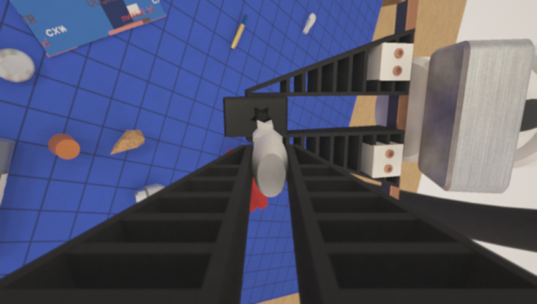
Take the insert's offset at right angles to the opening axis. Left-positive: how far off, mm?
-1 mm
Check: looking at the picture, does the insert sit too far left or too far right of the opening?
Too far right
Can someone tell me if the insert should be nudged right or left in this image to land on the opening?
It should be nudged left.
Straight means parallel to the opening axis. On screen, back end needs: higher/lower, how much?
Higher, 8°
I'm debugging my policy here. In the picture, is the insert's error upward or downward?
Downward
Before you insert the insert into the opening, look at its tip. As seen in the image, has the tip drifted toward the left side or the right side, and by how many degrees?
The left side, 2 degrees
